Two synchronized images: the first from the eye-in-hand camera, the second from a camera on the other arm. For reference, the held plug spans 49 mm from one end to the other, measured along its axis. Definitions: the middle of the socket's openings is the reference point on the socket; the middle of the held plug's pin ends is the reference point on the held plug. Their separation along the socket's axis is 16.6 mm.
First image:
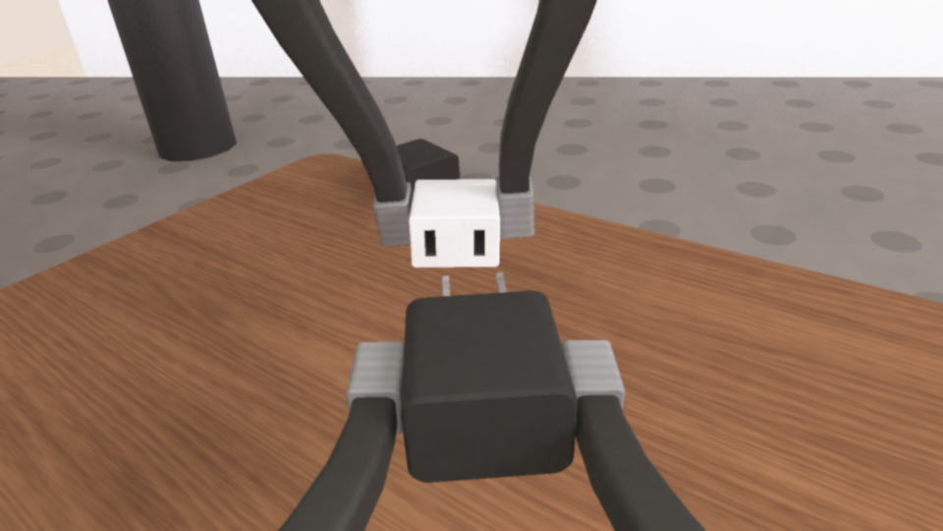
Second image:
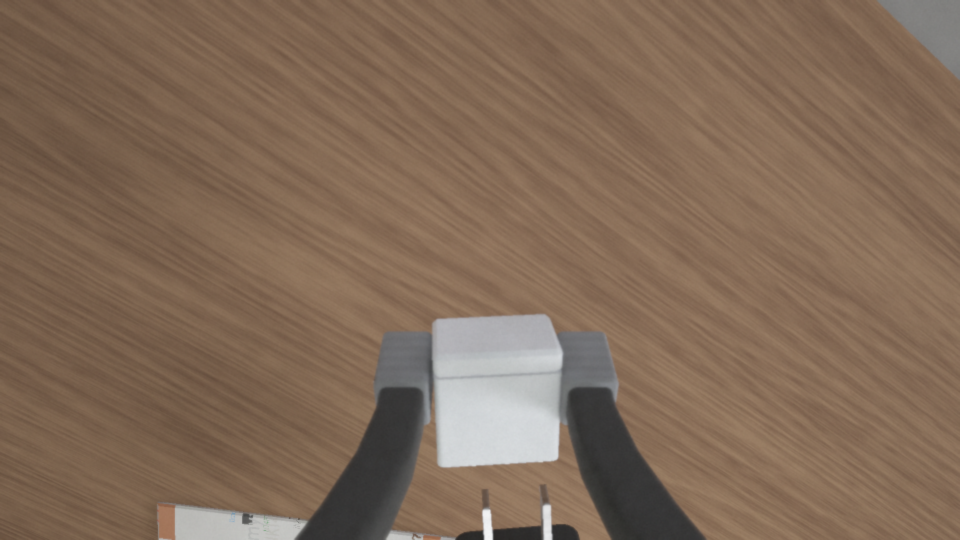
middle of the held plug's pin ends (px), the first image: (472, 284)
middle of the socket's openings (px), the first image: (454, 243)
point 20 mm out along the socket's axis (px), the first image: (453, 285)
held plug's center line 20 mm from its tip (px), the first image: (478, 336)
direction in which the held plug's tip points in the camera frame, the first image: [-0.06, -0.52, 0.85]
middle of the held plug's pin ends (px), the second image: (515, 495)
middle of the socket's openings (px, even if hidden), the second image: (494, 440)
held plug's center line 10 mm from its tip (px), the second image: (517, 531)
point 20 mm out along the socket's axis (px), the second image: (495, 516)
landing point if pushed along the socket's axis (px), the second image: (515, 432)
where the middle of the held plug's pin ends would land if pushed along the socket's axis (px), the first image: (472, 250)

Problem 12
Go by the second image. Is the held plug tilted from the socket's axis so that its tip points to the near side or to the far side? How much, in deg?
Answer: 0°

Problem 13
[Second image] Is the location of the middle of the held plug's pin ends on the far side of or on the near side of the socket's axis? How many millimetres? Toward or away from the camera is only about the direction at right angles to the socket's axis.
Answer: 3 mm to the far side

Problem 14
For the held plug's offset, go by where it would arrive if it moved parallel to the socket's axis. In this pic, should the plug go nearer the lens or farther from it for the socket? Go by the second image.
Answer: Nearer

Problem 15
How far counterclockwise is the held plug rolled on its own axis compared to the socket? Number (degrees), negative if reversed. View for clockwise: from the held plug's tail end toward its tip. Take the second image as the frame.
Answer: 2

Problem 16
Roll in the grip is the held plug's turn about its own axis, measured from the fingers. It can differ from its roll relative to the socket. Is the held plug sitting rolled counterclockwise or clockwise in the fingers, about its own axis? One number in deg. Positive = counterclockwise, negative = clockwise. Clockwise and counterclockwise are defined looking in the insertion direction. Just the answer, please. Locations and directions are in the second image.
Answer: 2

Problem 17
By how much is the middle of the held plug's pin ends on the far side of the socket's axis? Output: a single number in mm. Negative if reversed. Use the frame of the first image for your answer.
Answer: 2
